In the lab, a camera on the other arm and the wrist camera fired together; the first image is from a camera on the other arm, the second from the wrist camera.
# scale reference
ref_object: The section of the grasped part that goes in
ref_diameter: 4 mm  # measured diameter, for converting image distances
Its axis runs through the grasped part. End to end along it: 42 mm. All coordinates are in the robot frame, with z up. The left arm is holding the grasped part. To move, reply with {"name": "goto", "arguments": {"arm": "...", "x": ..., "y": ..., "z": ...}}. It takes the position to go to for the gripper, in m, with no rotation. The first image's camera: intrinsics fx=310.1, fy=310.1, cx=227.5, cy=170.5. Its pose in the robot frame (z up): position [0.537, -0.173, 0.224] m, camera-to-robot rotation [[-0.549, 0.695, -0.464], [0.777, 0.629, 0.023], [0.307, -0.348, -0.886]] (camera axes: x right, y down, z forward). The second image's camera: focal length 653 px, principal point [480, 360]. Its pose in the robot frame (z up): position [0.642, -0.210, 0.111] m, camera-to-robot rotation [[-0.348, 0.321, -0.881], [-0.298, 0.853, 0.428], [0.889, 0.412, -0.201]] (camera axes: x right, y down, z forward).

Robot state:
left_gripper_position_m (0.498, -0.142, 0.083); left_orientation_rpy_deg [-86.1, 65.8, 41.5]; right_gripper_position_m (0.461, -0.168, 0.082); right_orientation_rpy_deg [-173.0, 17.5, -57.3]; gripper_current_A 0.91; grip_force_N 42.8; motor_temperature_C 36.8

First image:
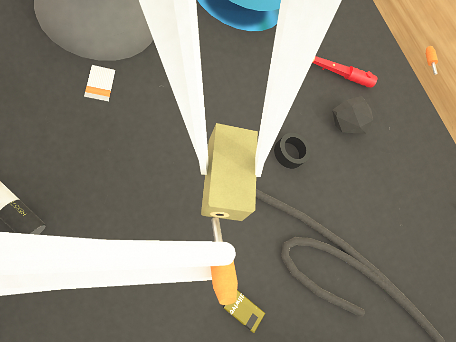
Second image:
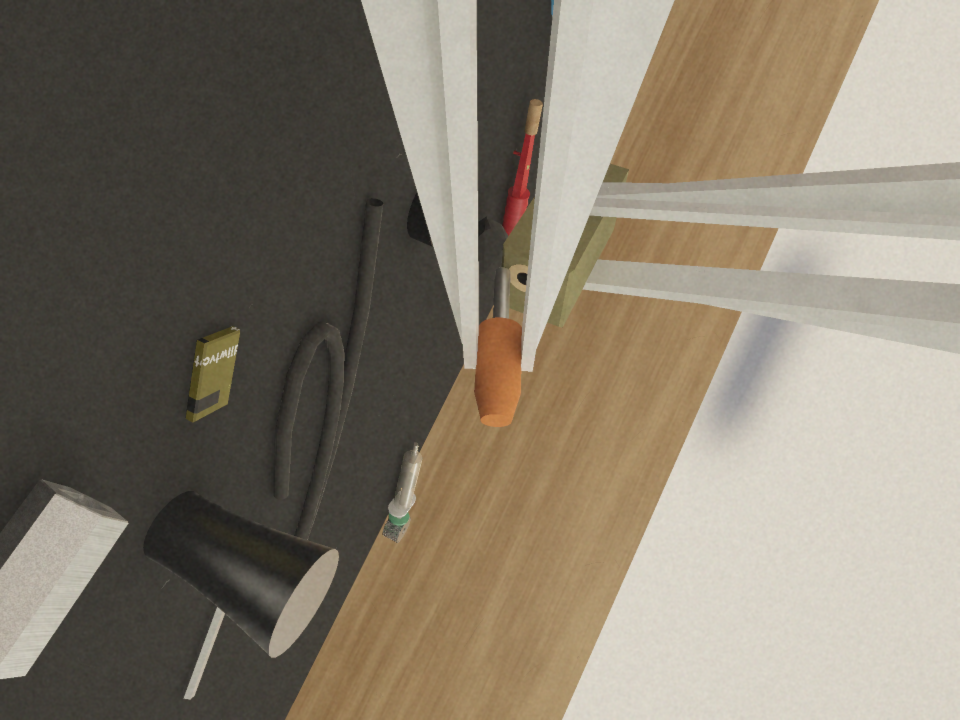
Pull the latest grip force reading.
42.8 N
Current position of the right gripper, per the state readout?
(0.461, -0.168, 0.082)
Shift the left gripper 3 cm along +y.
{"name": "goto", "arguments": {"arm": "left", "x": 0.498, "y": -0.112, "z": 0.083}}
